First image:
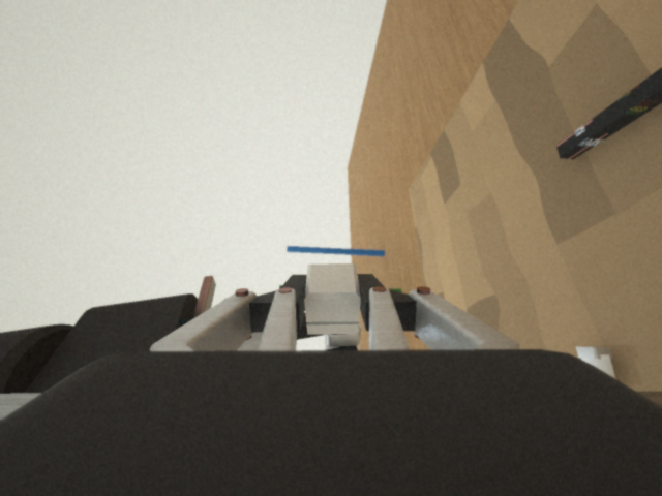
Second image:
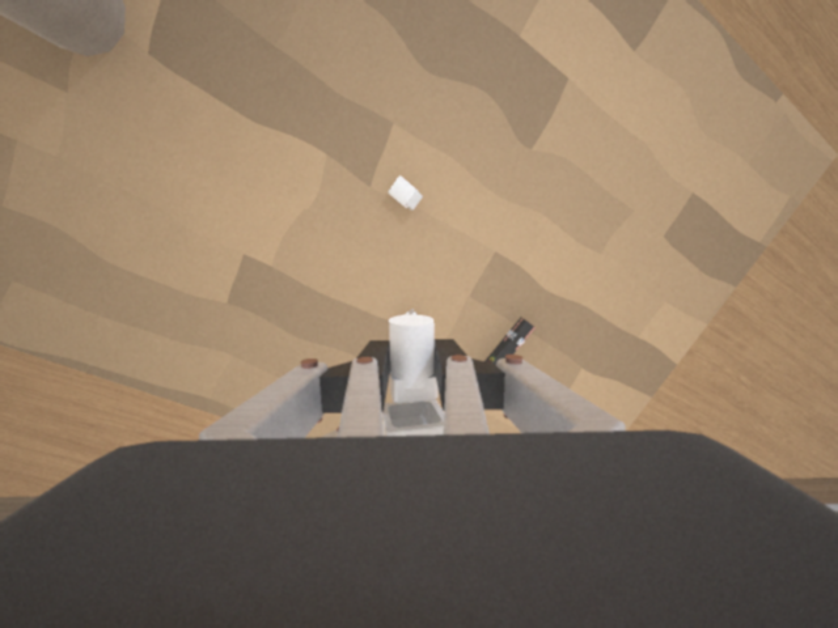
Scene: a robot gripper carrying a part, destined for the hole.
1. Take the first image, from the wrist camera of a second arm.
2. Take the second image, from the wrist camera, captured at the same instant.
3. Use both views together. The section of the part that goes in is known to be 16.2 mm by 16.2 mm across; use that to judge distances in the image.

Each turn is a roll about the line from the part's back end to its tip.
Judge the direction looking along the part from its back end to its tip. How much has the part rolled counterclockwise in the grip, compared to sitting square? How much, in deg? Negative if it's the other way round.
8.1
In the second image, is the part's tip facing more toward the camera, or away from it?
Away
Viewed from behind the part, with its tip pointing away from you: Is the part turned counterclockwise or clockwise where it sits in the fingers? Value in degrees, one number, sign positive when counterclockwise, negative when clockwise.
8.1
